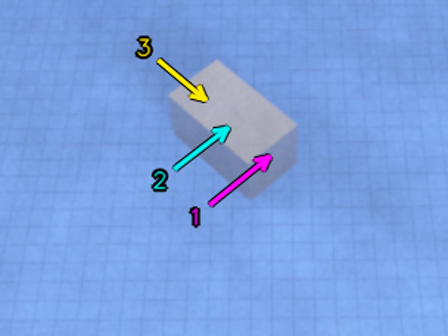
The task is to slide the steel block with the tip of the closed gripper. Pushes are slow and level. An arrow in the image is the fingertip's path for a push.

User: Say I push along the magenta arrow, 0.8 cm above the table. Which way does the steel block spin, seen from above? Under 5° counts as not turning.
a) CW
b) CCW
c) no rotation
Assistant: b
